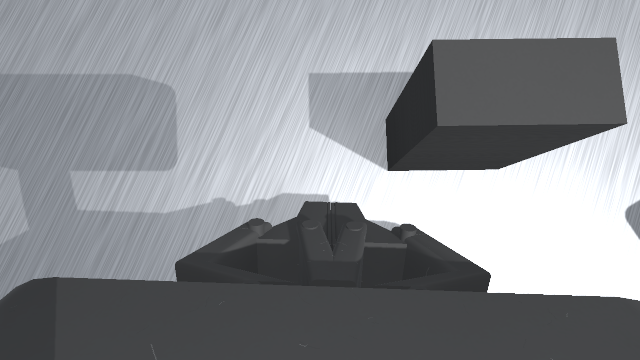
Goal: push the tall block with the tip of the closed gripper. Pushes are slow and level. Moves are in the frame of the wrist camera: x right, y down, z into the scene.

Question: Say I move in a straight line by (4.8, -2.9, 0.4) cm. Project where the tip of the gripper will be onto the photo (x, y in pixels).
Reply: (464, 146)

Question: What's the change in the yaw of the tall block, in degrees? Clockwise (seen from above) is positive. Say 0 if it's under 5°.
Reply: 0
